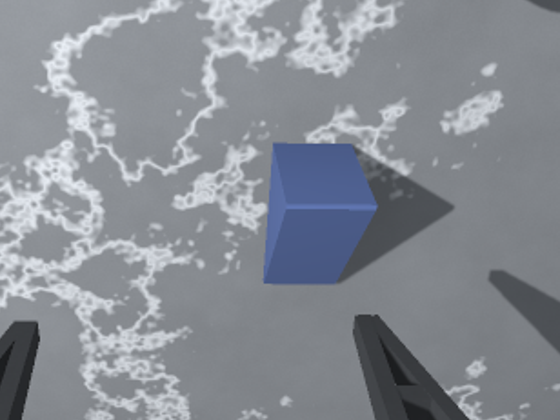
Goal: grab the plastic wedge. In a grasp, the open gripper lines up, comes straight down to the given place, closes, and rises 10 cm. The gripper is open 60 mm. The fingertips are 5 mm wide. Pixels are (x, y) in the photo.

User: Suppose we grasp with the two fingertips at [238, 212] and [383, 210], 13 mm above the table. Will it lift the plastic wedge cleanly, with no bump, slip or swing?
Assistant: Yes
